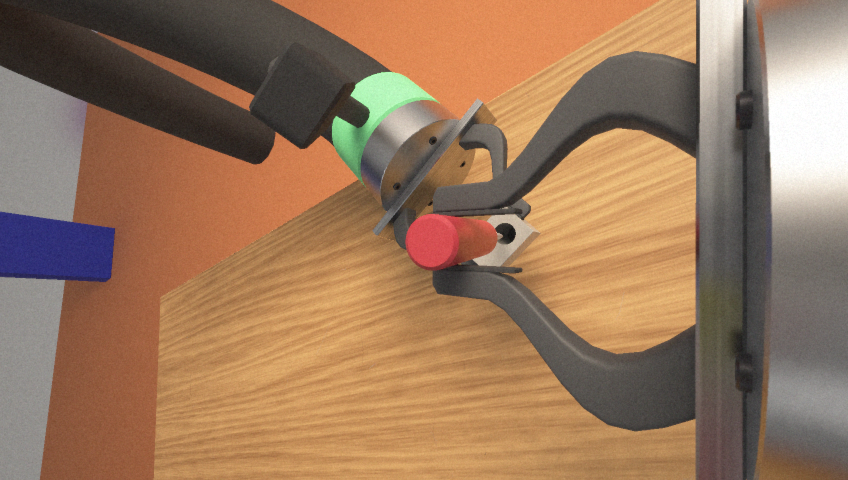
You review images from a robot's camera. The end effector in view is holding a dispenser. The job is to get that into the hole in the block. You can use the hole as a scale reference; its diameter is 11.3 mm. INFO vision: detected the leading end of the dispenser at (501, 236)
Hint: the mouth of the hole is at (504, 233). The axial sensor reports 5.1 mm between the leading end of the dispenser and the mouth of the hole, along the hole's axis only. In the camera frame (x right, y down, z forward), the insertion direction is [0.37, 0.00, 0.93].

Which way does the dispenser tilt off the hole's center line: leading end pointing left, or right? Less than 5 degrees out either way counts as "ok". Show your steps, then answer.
Leading end at (501, 236)
50 mm back along its center line: (479, 238)
If it were straight, that would be at (478, 234)
The difference has a component of 1.2 px right
At about 2.66 px/mm, that's 1.2 / 2.66 = 0.5 mm
Its back end leans asin(0.5 / 50) = 1° that way, so its leading end points left
So: ok

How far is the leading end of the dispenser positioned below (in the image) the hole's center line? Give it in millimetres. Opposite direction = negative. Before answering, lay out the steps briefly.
Leading end at (501, 236), hole at (504, 233)
Gap along the axis ≈ 5.1 mm
Pushed straight in, it lands at (502, 236)
Its miss has a component of 2.5 px toward the bottom of the picture
Scale that way ≈ 1.94 px/mm
Offset = 2.5 / 1.94 = 1.3 mm
So: 1.3
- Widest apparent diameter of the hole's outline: 22 px
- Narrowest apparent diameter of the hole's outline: 22 px
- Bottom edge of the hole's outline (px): (504, 244)
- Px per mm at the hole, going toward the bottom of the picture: 1.9
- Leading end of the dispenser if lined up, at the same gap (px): (503, 233)
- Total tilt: 2 degrees
